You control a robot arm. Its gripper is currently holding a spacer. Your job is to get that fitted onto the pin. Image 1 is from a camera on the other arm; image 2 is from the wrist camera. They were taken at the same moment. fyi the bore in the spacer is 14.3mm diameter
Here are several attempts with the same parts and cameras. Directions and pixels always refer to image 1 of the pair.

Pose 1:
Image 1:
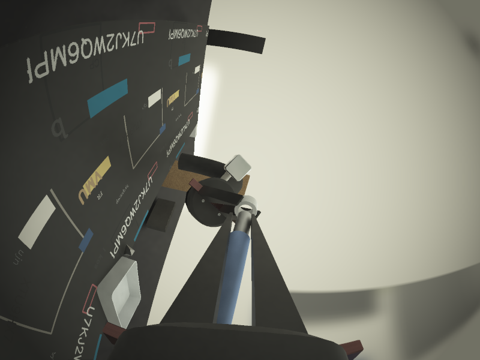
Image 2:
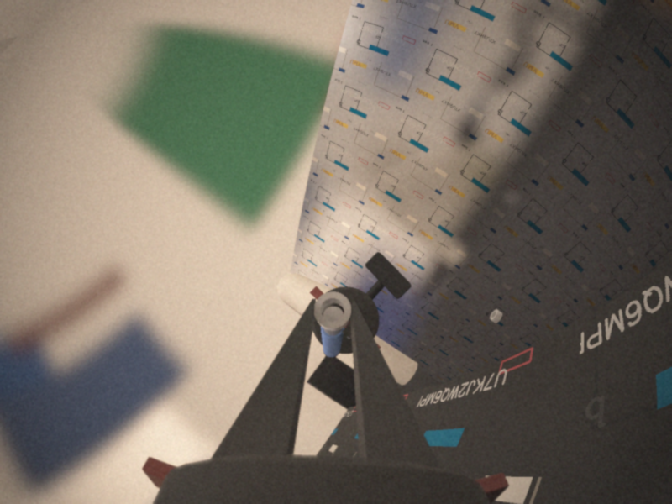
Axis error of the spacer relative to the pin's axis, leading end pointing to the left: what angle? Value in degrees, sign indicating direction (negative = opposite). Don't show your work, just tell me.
-2
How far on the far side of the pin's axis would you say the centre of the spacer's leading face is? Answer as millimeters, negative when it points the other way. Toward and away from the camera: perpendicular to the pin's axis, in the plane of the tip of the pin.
1.3
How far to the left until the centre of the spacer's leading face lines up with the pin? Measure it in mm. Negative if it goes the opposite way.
-0.8

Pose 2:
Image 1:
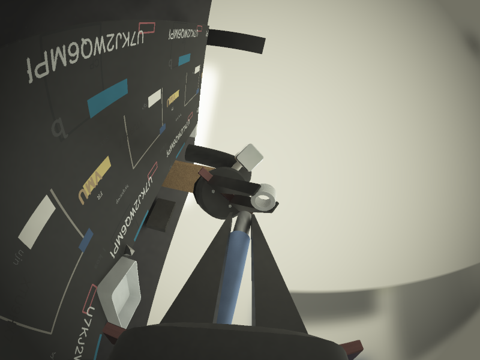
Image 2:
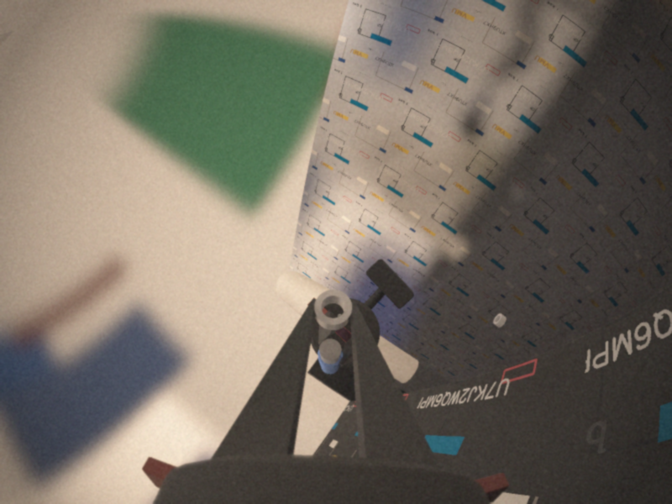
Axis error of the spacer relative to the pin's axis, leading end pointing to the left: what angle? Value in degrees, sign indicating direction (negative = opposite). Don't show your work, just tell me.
2
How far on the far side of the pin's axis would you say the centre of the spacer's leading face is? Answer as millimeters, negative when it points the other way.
-18.5
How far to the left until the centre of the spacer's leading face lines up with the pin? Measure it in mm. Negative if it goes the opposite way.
13.1

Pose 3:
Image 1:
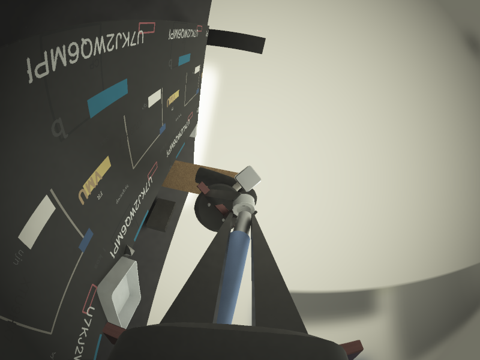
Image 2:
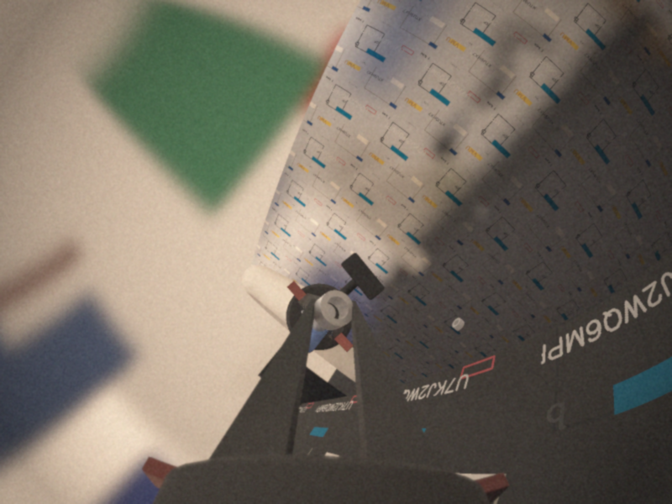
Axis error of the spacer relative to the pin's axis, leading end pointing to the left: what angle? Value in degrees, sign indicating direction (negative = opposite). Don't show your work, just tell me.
-12
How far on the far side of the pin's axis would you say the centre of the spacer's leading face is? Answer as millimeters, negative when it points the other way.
3.8
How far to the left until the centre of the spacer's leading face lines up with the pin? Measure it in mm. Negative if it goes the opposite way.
-2.7
